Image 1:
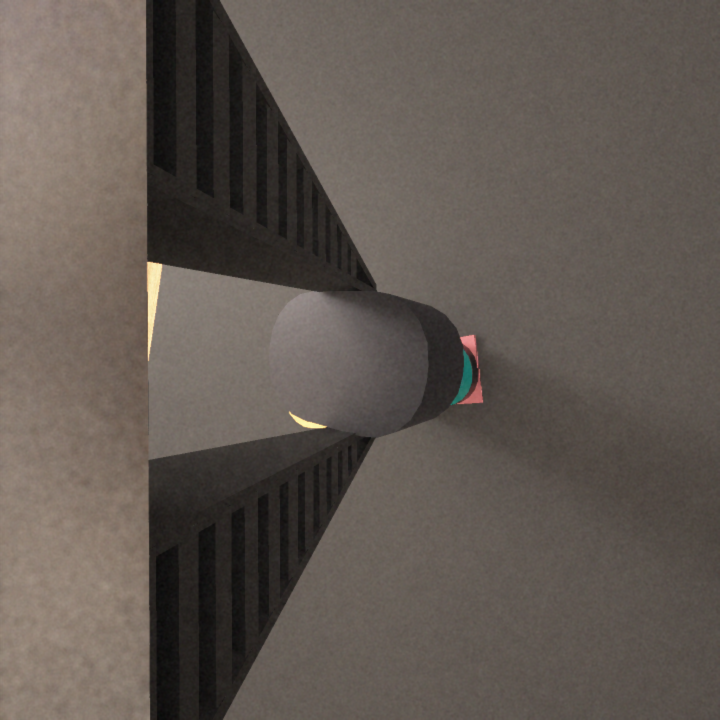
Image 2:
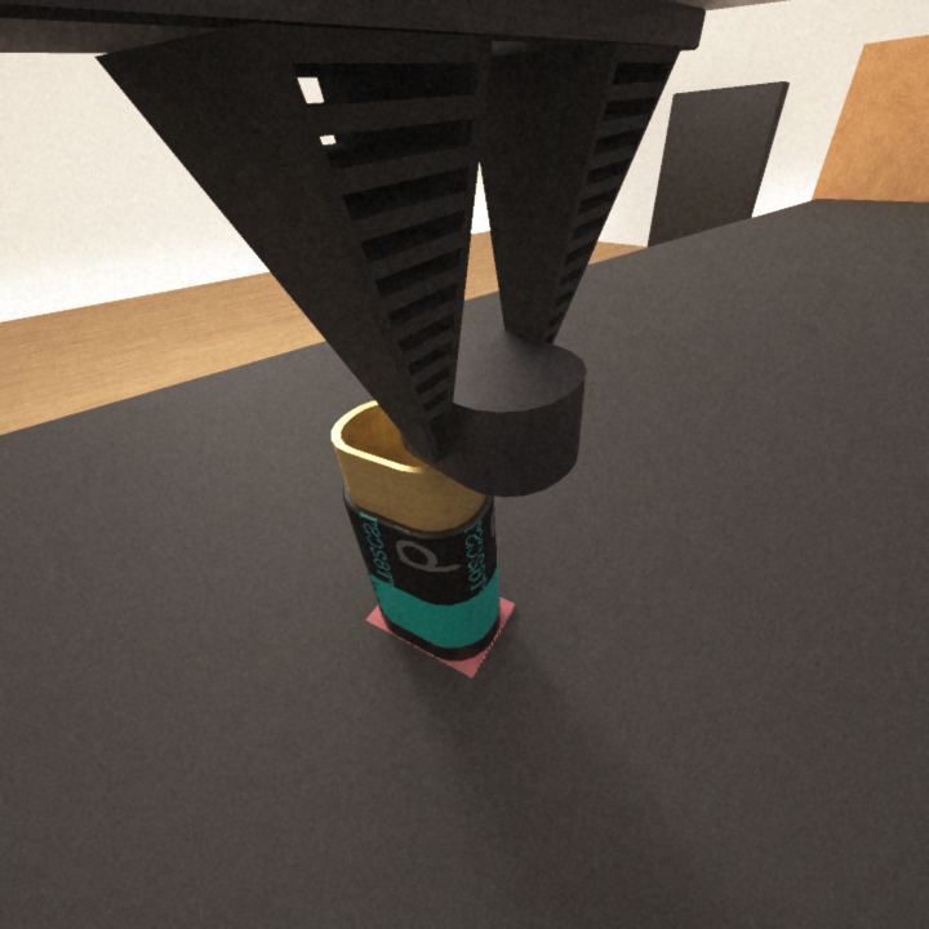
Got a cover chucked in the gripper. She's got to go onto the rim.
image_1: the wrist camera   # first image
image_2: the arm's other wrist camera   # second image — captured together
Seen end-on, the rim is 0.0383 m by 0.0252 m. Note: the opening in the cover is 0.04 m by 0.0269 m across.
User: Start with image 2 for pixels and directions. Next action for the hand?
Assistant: Turn the cover 13.7° counterclockwise, as seen from its tail end. Move the cover 18.5 mm left and 8.3 mm away from the camera. Then push it straight on.
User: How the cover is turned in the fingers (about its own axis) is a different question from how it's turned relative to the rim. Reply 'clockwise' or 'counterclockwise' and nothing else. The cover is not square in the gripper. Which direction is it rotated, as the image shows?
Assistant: clockwise
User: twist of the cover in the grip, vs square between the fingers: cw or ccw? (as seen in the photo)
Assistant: cw
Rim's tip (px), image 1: (328,384)
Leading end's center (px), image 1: (383,359)
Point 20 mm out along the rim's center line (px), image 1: (275,389)
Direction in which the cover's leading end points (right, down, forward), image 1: [0.57, -0.01, 0.82]
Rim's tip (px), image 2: (405,431)
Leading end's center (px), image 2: (485,440)
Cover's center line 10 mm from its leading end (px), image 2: (483,402)
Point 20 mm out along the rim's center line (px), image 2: (390,354)
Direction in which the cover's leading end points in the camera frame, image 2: [0.08, 0.78, 0.62]
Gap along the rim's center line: 0.2 mm
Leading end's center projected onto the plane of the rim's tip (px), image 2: (485,441)
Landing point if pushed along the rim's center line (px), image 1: (383,359)
